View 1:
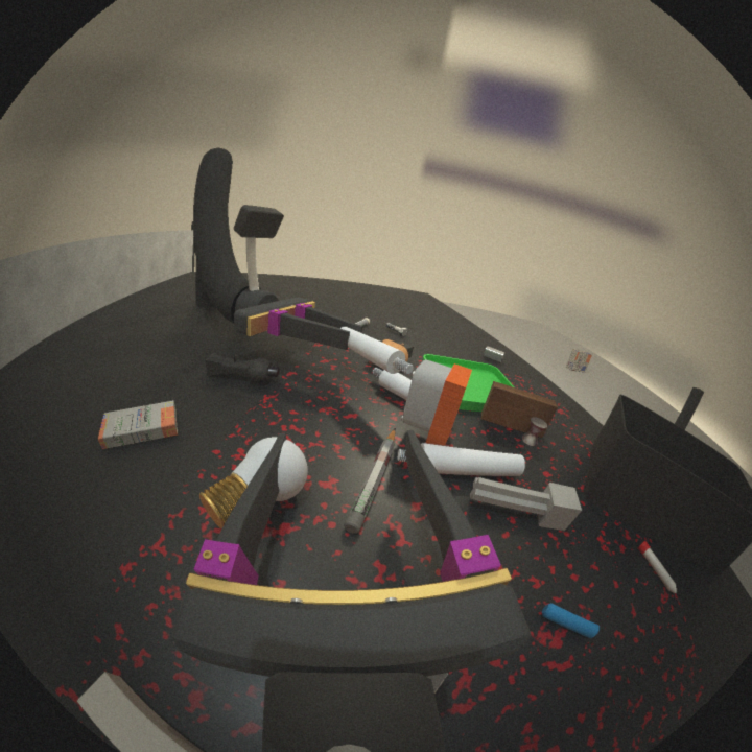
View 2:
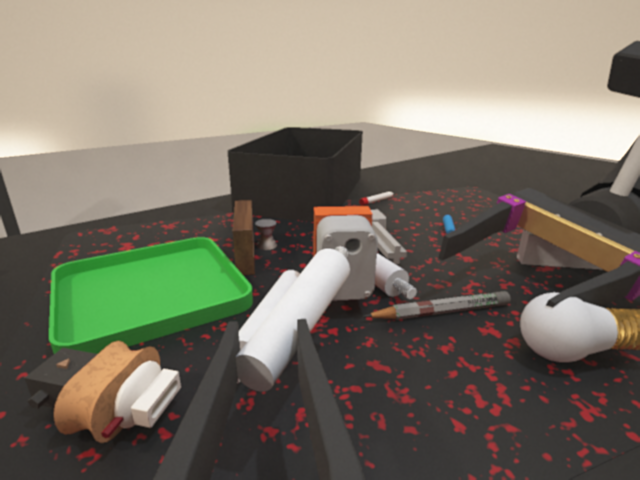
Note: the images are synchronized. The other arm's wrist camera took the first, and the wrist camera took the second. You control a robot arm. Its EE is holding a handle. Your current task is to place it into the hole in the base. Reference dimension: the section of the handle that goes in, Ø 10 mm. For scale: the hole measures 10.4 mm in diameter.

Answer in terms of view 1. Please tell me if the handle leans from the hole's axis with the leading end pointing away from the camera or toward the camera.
toward

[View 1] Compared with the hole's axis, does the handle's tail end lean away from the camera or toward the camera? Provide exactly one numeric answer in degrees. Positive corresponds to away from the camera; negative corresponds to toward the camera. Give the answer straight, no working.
27

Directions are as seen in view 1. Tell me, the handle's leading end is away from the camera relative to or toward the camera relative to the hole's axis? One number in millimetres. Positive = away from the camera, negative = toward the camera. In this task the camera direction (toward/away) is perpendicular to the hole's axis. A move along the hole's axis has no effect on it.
9

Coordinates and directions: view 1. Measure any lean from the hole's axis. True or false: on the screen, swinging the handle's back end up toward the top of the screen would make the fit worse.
True

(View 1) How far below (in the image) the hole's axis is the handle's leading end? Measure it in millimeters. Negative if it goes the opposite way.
-4

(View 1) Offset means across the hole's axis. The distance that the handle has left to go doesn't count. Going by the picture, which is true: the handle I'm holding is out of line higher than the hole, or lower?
higher

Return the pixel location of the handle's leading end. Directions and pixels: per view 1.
[409, 369]

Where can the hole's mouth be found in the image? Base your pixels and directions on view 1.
[416, 376]

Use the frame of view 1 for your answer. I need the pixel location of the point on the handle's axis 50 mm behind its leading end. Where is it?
[376, 351]

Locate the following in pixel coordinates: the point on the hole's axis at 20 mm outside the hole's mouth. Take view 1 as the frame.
[395, 369]

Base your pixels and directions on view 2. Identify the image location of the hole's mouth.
[353, 246]

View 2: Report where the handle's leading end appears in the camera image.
[341, 252]

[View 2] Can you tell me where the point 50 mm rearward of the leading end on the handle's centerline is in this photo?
[311, 293]

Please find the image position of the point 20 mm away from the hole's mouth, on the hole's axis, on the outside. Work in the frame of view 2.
[358, 259]

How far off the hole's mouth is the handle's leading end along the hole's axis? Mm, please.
10 mm

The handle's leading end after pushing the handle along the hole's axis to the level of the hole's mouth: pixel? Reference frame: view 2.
[339, 246]

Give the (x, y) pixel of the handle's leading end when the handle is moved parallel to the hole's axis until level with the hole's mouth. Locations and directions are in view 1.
[419, 372]

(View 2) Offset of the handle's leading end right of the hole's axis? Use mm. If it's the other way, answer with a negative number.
-9

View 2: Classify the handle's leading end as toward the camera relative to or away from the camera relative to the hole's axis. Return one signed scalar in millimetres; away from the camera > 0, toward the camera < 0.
-3

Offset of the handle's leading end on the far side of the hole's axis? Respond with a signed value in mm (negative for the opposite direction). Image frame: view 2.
-3
